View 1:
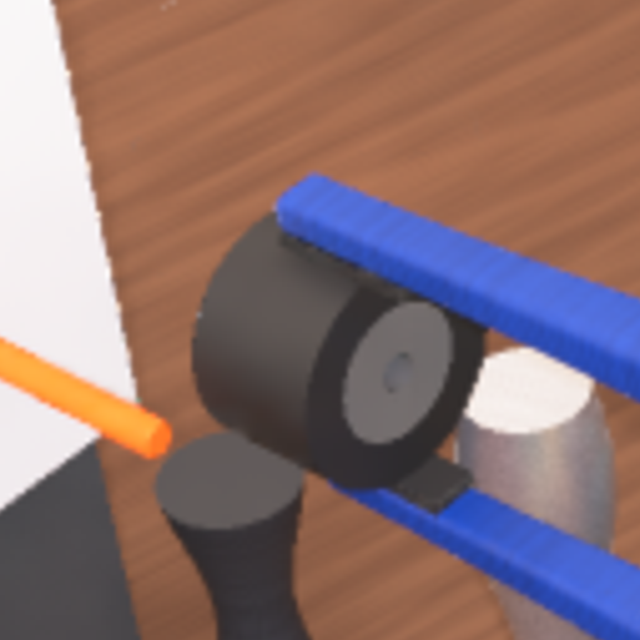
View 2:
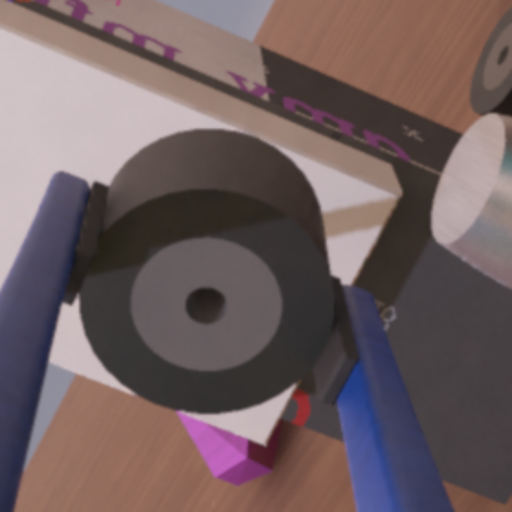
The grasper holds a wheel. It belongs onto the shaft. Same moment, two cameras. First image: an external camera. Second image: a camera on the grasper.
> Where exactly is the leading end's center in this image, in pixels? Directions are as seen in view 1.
(281, 314)

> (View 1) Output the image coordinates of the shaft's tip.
(159, 440)

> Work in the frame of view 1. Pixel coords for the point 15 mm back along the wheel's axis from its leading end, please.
(364, 355)

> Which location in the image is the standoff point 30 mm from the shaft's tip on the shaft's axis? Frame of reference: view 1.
(333, 530)

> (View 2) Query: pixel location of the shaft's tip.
(184, 367)

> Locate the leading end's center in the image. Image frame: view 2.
(211, 230)

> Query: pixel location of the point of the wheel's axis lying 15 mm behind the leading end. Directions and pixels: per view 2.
(207, 282)

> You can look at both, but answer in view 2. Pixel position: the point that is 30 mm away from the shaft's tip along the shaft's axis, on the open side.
(179, 498)

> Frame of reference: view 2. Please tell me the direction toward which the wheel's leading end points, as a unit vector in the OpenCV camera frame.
[0.02, -0.33, 0.94]

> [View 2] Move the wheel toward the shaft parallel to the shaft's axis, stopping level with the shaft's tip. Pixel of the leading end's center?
(210, 228)

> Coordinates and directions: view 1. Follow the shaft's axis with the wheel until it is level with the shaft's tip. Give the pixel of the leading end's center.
(277, 312)

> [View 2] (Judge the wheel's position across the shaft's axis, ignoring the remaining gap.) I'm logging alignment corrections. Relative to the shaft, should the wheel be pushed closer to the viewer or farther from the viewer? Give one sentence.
It should be pushed farther from the viewer.

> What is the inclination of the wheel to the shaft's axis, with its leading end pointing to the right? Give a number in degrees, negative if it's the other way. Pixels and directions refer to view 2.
2

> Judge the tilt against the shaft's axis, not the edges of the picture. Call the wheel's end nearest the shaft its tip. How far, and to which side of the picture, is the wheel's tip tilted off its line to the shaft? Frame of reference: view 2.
2° to the right

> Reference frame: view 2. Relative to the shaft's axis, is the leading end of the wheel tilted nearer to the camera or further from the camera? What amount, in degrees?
1° nearer

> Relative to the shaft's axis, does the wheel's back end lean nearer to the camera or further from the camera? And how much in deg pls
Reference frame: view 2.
1° further

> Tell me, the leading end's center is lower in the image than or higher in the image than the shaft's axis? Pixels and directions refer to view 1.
Higher

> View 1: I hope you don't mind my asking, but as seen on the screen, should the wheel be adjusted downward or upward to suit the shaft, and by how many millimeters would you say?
Downward, 21 mm

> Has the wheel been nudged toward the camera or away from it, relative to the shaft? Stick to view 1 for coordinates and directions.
Away from it
